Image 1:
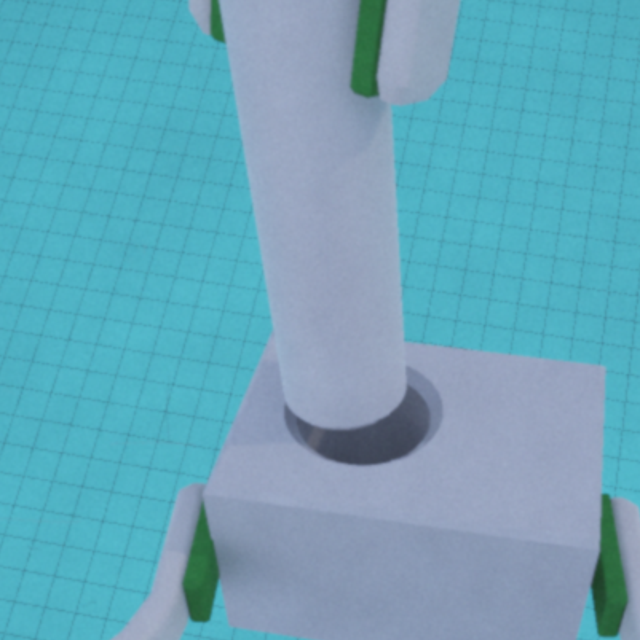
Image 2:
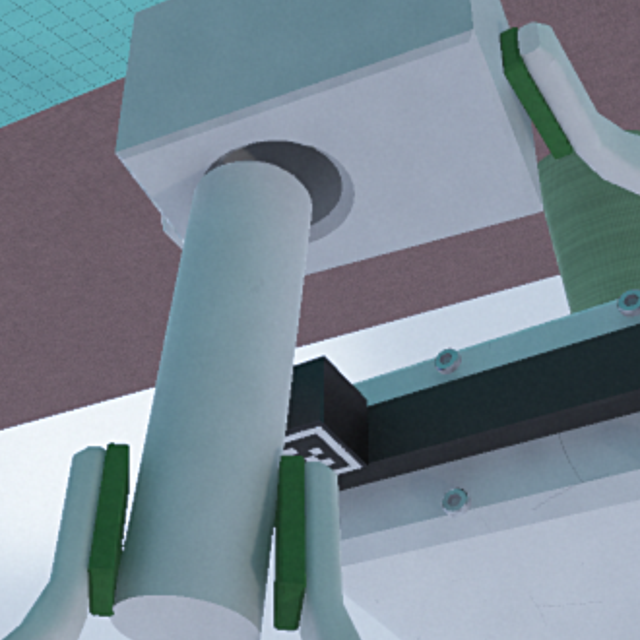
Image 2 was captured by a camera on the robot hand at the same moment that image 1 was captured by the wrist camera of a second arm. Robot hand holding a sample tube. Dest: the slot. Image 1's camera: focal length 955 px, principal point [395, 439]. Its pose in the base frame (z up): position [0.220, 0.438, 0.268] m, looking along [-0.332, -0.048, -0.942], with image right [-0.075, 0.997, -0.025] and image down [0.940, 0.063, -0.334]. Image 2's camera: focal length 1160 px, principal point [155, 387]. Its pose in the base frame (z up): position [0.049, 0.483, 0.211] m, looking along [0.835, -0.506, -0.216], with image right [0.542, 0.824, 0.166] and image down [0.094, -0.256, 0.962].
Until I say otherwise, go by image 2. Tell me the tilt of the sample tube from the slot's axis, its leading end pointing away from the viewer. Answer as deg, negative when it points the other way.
0.6
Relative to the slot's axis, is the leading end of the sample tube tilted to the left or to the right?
right
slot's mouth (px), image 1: [363, 408]
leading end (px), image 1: [346, 393]
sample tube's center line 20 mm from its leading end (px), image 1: [330, 253]
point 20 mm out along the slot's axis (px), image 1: [361, 274]
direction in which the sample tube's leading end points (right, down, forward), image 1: [0.05, 0.74, 0.67]
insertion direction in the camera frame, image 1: [-0.01, 0.71, 0.71]
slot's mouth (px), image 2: [276, 197]
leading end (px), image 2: [253, 199]
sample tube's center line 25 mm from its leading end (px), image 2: [227, 358]
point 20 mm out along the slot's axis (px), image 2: [271, 323]
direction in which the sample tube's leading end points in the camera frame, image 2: [0.16, -0.82, 0.55]
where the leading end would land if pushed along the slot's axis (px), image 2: [253, 195]
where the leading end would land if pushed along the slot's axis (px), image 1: [346, 398]
